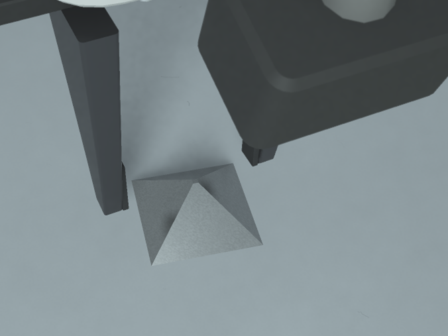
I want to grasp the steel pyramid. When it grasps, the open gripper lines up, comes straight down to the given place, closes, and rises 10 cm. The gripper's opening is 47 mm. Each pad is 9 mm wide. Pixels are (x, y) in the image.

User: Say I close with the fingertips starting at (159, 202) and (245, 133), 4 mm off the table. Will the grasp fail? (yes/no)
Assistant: yes
